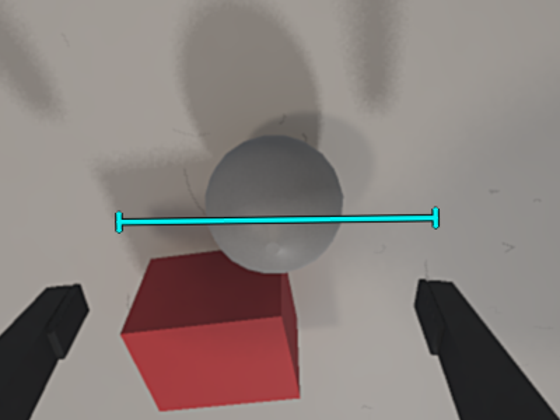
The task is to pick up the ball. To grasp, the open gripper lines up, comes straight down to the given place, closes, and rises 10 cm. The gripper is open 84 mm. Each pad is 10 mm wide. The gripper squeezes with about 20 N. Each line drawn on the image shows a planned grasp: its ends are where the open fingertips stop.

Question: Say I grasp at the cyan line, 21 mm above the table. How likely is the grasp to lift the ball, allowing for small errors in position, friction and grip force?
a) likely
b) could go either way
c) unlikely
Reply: a
